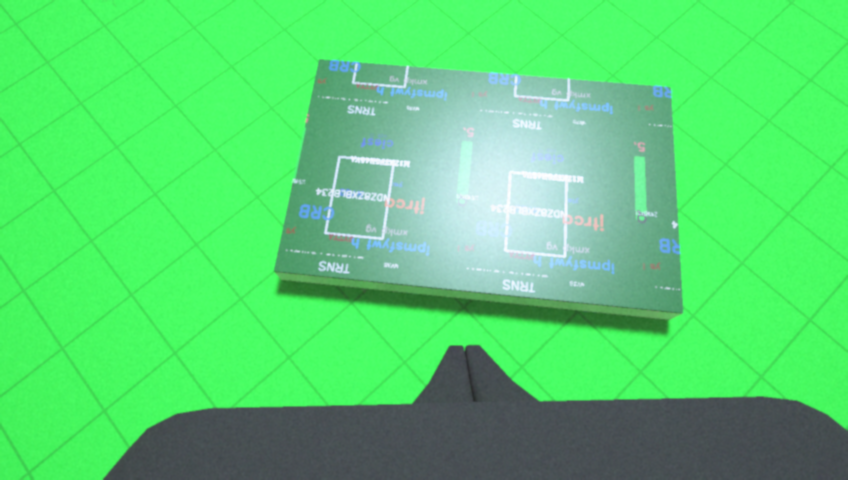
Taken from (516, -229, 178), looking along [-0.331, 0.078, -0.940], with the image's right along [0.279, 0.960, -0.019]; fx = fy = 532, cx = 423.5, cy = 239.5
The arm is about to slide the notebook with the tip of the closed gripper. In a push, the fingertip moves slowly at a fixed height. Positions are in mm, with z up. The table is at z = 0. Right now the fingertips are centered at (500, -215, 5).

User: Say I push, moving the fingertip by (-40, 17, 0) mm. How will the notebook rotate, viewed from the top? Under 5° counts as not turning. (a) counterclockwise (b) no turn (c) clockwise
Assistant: b

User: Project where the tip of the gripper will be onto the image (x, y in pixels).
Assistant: (475, 239)

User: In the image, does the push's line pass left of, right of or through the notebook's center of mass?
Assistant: Through it
